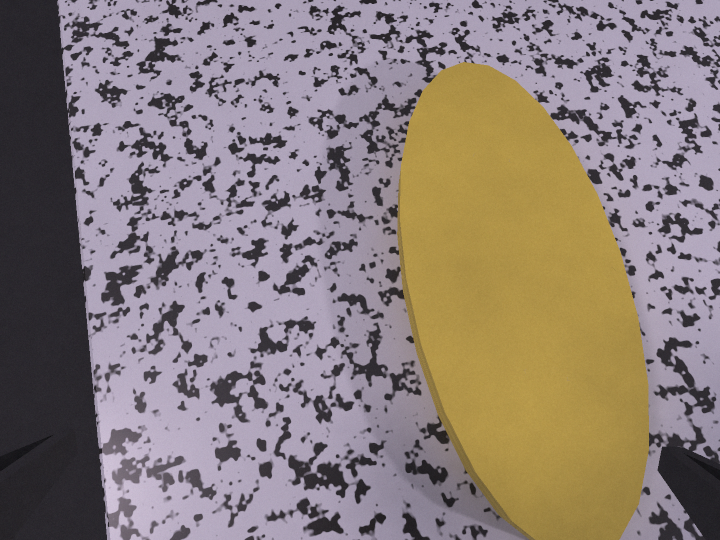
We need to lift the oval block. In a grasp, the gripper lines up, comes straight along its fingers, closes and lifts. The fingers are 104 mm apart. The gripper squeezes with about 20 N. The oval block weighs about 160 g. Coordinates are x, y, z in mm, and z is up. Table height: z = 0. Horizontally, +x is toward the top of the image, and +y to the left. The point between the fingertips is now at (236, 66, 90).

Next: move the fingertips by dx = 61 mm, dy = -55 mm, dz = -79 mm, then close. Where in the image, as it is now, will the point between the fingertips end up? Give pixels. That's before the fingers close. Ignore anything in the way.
(511, 276)

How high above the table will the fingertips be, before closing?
11 mm

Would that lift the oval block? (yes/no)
yes
